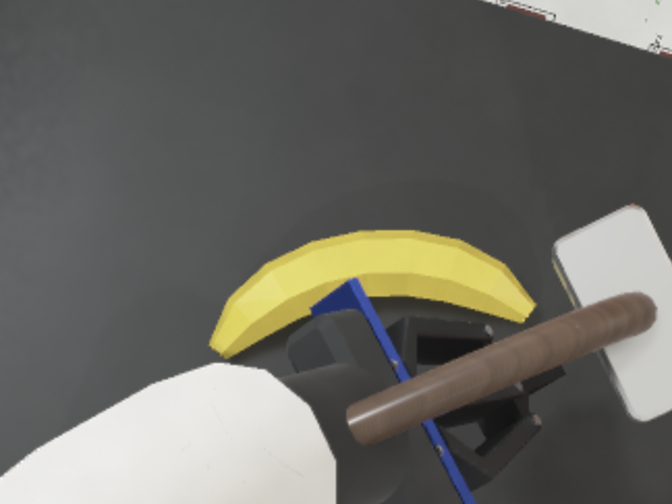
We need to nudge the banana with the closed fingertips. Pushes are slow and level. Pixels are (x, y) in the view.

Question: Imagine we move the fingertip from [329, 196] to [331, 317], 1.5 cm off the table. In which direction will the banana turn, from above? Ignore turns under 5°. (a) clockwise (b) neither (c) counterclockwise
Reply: c
